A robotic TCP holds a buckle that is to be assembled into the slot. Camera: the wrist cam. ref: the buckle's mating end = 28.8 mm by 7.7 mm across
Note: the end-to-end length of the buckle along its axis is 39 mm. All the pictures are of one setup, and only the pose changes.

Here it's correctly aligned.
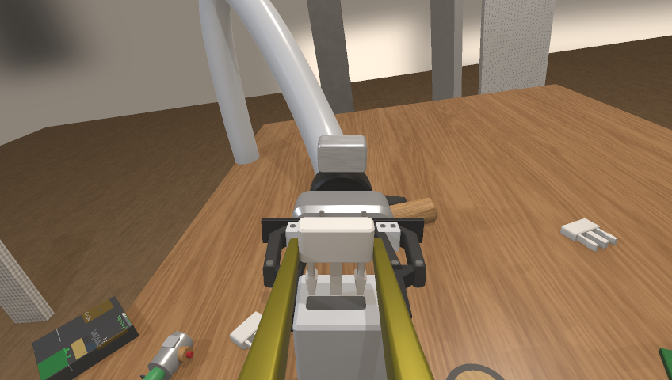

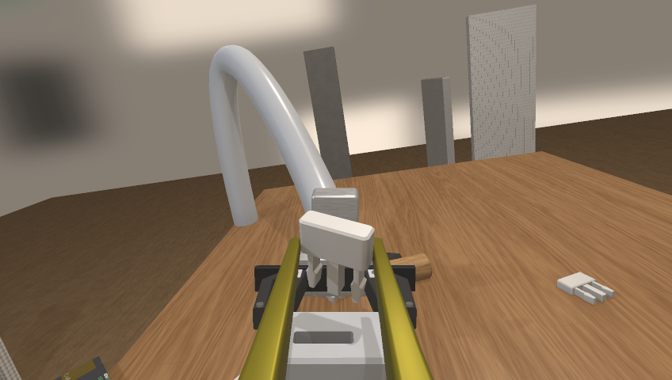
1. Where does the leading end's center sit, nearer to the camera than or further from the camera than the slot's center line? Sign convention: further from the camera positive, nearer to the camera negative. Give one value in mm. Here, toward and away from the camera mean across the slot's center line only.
4.4

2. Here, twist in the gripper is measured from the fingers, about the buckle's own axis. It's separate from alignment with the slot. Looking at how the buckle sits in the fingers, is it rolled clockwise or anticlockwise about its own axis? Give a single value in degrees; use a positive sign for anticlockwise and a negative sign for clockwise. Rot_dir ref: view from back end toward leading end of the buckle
-25

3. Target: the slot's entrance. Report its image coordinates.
[323, 337]

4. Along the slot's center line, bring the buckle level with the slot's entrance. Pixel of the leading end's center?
[336, 330]

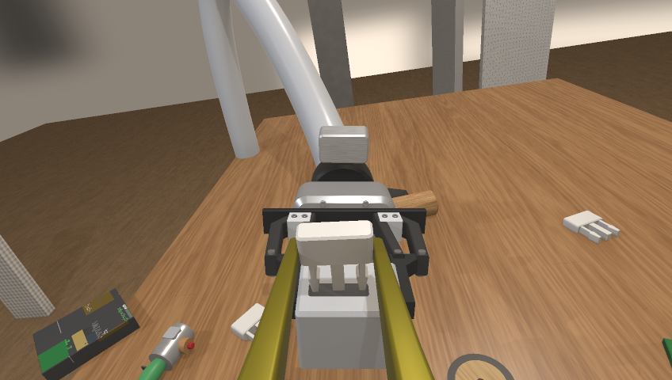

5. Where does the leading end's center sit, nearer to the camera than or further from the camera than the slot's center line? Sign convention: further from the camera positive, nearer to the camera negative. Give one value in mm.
2.2

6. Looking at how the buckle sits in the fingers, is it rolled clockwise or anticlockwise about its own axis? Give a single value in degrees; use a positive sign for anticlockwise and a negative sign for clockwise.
0

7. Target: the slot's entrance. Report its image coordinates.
[338, 289]

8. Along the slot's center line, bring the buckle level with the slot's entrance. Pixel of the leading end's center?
[338, 286]

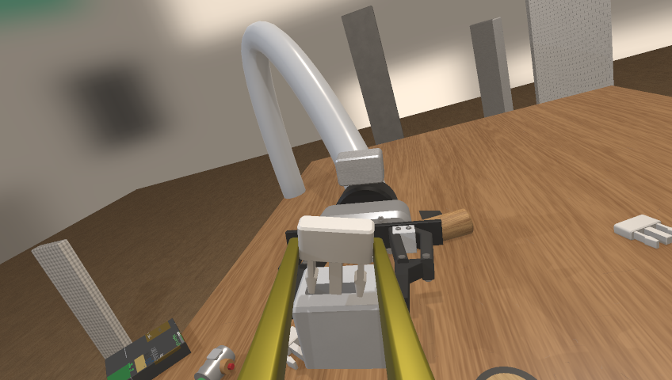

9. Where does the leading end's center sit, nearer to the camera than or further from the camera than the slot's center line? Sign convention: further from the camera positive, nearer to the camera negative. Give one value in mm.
-12.3

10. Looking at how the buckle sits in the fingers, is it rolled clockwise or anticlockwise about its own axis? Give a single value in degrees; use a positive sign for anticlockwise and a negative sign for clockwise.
-5

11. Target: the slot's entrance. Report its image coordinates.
[333, 288]

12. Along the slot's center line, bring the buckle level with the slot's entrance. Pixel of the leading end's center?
[338, 303]

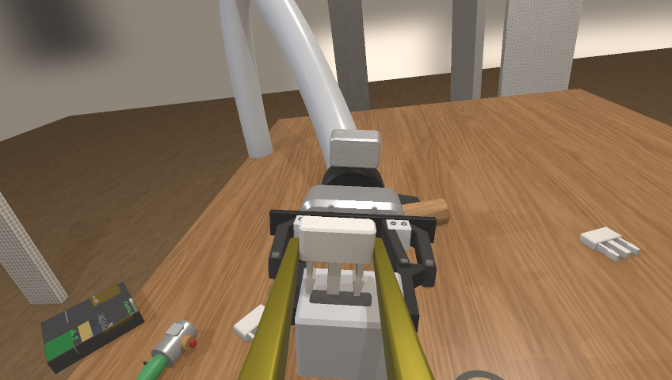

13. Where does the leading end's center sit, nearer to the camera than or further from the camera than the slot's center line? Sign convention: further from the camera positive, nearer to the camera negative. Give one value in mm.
3.3

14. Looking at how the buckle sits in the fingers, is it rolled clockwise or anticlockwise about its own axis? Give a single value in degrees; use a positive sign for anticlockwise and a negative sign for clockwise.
0

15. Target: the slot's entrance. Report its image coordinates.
[340, 297]

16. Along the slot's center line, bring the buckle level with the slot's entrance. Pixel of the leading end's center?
[332, 292]

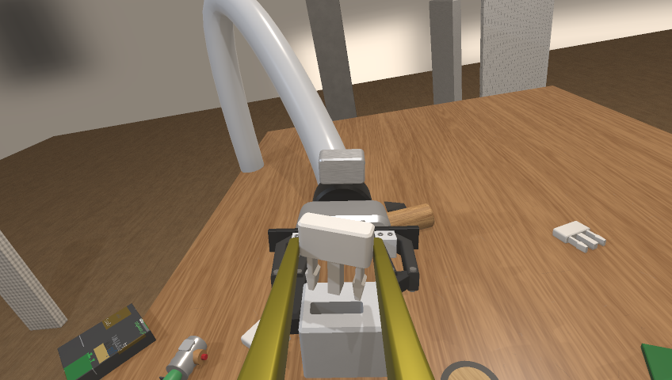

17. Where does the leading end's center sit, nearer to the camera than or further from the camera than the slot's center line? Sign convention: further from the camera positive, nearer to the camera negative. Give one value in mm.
-13.7

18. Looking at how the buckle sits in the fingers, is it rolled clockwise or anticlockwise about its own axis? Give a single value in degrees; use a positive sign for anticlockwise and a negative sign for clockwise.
-16

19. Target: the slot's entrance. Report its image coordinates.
[336, 307]

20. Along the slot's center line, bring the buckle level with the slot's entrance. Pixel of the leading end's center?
[337, 328]
